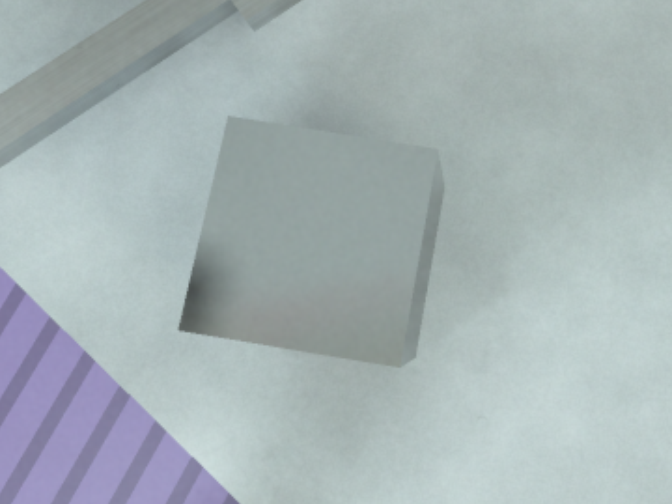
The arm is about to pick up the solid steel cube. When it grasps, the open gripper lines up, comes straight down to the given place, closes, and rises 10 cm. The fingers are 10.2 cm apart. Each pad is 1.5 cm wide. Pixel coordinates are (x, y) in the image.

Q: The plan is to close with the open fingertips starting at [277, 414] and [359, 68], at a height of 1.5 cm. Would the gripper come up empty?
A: No.
